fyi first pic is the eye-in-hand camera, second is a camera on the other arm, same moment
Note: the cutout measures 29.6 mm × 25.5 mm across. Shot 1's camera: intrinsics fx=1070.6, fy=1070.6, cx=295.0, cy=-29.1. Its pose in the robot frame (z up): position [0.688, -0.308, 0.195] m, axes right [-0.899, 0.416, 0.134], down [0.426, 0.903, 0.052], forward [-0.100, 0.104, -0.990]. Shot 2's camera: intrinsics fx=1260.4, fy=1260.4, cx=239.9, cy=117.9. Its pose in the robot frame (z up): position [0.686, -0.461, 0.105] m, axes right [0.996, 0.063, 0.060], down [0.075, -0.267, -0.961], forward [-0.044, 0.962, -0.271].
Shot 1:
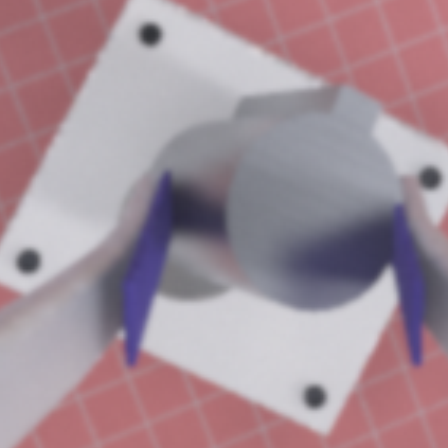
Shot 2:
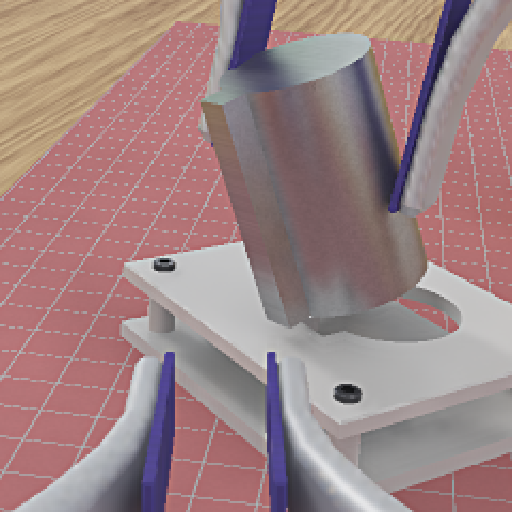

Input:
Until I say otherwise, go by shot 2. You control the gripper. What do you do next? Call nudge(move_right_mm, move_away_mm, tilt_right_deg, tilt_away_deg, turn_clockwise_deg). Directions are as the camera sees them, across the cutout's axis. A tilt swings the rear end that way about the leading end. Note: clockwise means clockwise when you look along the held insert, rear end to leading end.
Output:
nudge(6.2, 5.2, 19, 5, 1)
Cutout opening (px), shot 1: (192,228)
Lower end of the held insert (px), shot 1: (219,198)
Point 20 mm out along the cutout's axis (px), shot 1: (198,266)
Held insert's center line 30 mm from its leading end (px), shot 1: (290,207)
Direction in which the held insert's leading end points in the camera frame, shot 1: [-0.39, 0.15, 0.91]
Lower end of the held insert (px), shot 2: (354,277)
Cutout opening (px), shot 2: (388,309)
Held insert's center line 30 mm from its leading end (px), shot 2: (309,115)
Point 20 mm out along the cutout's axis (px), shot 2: (398,201)
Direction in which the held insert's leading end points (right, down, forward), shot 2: [0.27, 0.91, 0.30]
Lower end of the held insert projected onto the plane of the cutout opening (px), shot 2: (350,318)
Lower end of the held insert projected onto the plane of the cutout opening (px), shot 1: (216,186)
